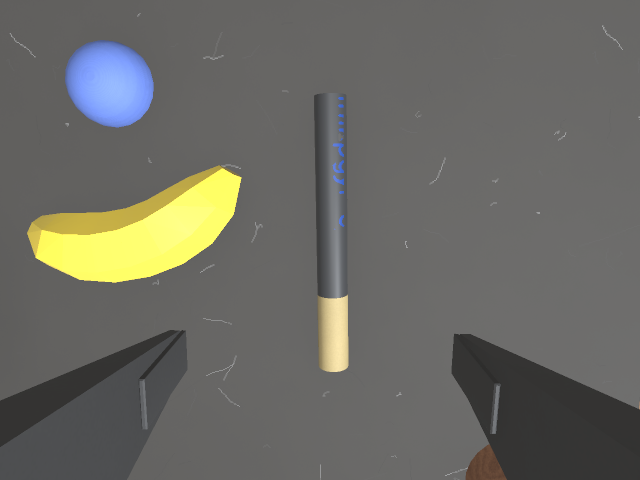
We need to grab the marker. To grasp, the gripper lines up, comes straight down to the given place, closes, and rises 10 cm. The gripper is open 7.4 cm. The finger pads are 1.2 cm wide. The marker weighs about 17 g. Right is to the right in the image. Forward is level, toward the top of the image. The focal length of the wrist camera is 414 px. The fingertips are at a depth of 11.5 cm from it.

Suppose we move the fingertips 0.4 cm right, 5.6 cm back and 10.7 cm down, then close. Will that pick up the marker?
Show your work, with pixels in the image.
Open fingertips: [261, 362] and [394, 364]
Their height above the table: 0.3 cm
Way in: clear.
The fingers overlap it by 1.3 cm from their tips.
Width at the pads: 1.5 cm
Once gripped, the pads press on it head-on.
Weight: about 17 g
Center of mass: [331, 238], 6.9 cm horizontally from the middle of where it's gripped
The pads can hold that.
Answer: Yes.
